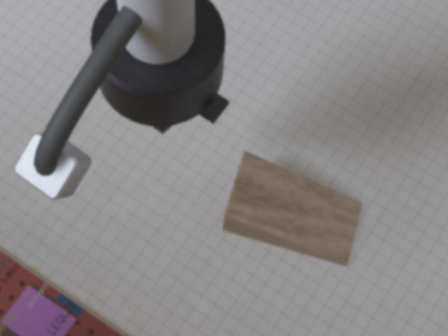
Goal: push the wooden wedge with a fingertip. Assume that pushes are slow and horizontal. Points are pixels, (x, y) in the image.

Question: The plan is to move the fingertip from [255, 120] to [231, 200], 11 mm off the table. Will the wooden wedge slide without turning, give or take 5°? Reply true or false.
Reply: false

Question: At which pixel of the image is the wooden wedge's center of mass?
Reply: [276, 206]
